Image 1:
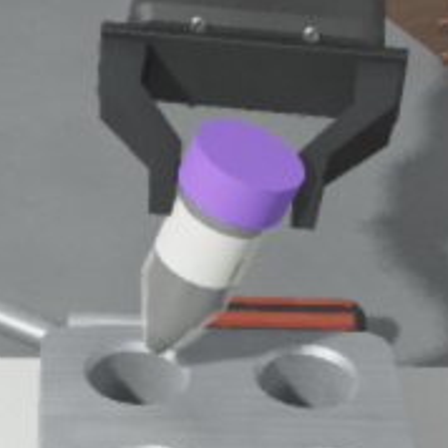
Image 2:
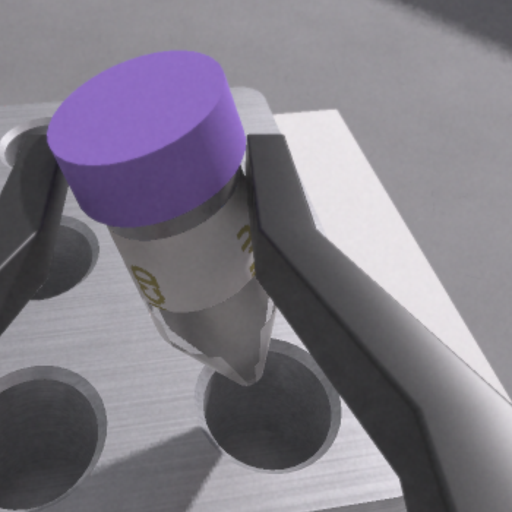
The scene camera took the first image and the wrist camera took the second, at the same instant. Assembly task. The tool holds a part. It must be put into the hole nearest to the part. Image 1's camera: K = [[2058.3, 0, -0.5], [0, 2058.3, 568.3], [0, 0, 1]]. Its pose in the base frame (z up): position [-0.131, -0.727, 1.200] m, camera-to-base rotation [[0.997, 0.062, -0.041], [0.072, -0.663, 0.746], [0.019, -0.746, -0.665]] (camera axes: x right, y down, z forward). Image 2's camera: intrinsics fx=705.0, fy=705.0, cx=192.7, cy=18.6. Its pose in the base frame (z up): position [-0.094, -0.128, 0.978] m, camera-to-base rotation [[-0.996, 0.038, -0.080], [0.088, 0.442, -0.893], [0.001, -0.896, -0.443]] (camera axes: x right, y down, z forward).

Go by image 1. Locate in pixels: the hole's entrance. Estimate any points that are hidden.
(137, 372)
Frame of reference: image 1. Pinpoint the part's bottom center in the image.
(153, 350)
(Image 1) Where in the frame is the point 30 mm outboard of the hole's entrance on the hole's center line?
(143, 288)
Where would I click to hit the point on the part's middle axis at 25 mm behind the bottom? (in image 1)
(185, 285)
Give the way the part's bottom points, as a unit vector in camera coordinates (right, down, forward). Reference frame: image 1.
[-0.32, 0.68, 0.66]
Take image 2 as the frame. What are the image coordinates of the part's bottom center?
(248, 371)
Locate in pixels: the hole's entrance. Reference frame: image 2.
(267, 399)
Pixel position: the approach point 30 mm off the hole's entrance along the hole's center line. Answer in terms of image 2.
(274, 300)
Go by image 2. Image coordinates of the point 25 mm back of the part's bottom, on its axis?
(214, 290)
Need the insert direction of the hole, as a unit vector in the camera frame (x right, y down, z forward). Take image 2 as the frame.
[0.00, 0.90, 0.44]
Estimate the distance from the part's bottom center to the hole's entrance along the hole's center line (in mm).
9 mm
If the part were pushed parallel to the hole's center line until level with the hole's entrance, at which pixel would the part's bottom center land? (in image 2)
(246, 398)
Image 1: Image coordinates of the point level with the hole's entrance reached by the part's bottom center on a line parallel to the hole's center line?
(151, 374)
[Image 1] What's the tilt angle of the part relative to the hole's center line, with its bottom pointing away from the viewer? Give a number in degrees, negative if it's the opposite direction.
1
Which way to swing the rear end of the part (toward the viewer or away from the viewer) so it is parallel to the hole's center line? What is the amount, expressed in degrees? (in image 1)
away, 1°
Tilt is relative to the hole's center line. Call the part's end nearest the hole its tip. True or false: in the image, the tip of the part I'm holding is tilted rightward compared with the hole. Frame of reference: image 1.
False
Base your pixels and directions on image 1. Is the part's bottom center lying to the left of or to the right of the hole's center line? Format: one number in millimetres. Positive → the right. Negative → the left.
4
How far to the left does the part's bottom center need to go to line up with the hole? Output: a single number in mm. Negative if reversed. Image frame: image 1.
4
